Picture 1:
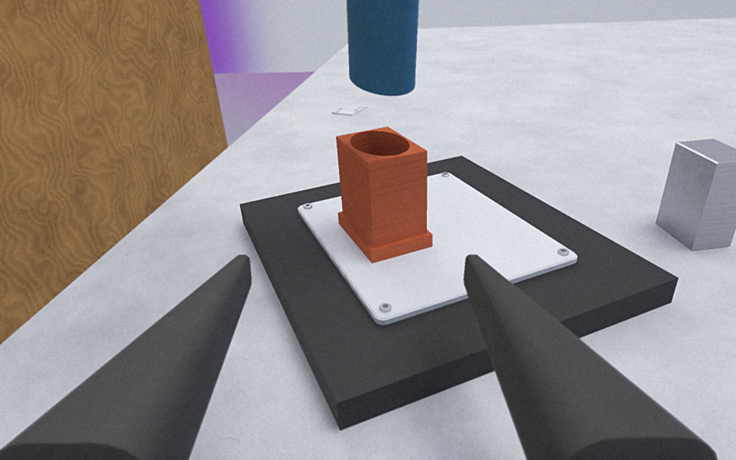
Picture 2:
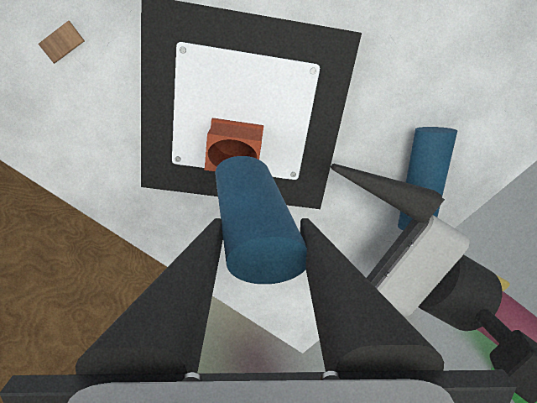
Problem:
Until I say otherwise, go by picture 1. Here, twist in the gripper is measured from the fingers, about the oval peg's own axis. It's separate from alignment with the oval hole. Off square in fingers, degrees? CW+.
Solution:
+7°
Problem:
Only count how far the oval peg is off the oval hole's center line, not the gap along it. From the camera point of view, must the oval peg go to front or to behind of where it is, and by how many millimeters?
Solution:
To behind, 8.8 mm
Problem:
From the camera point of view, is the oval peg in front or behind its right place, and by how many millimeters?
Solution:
In front, 8.8 mm
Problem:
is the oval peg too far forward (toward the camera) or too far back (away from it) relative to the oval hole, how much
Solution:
too far forward, 8.8 mm
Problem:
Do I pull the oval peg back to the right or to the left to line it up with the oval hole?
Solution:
left
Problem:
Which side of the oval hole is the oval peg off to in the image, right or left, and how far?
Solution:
Right, 2.2 mm
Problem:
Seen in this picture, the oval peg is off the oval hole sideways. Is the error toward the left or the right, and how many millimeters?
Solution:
Toward the right, 2.2 mm
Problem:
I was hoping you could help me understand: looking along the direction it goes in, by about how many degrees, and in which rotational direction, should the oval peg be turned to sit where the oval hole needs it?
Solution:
2° clockwise
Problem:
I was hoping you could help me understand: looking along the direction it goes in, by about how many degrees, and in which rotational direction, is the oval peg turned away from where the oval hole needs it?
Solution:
2° counterclockwise
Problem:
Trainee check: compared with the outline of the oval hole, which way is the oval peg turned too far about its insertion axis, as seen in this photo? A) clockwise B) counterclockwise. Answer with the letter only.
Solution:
B
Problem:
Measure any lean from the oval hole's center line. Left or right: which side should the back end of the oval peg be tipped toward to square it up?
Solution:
Left
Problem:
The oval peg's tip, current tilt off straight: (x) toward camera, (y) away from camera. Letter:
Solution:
y
